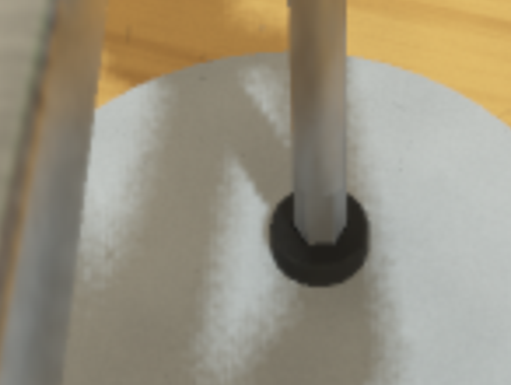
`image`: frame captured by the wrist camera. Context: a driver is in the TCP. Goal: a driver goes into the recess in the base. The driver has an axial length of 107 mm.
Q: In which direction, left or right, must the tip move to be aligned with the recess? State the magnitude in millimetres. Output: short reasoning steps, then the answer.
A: Tip at [320, 226], recess at [319, 223]
Gap along the axis ≈ 1.7 mm
Pushed straight in, it lands at [320, 234]
Its miss has a component of 0.9 px right
Scale that way ≈ 6.74 px/mm
Offset = 0.9 / 6.74 = 0.1 mm
=> 0.1 mm left

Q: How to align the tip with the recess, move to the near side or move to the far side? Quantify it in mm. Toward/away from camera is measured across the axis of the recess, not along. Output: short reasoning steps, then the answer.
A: Tip at [320, 226], recess at [319, 223]
Gap along the axis ≈ 1.7 mm
Pushed straight in, it lands at [320, 234]
Its miss has a component of 11.3 px to the near side
Scale that way ≈ 5.71 px/mm
Offset = 11.3 / 5.71 = 2.0 mm
=> 2.0 mm to the far side
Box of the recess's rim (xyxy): [292, 202, 347, 245]
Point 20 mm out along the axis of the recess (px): [321, 115]
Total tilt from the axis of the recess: 2 degrees
